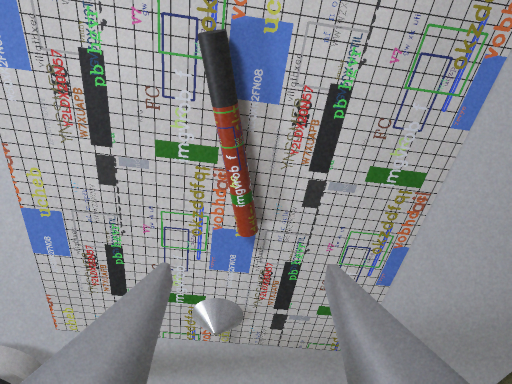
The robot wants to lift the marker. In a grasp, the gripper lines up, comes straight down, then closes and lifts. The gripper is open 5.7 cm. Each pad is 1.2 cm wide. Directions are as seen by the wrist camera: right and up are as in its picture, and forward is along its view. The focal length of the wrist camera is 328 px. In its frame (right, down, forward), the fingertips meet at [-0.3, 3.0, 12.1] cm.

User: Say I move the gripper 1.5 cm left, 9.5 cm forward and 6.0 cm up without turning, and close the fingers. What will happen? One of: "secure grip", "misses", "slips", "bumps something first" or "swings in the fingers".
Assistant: secure grip

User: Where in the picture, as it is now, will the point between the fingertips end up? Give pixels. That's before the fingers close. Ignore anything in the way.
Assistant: [228, 146]

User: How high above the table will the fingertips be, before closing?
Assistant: 0.8 cm

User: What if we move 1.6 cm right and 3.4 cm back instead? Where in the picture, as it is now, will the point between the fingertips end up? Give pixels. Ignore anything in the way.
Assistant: [306, 305]

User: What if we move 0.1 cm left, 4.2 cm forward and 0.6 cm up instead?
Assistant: [248, 241]

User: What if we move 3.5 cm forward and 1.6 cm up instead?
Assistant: [250, 221]

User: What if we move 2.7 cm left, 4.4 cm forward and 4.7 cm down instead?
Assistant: [196, 344]

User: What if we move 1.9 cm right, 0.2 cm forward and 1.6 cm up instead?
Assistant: [300, 230]

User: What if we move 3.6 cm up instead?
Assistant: [248, 176]
